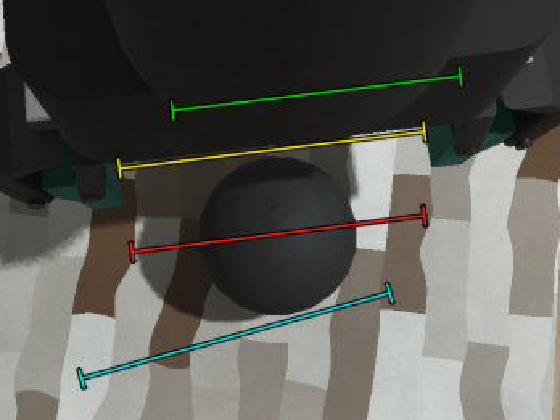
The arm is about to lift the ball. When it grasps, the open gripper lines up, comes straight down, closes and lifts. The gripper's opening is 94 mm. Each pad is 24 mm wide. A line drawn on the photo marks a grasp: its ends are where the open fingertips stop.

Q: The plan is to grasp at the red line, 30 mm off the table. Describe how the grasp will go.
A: It's held firmly, and lifts cleanly.
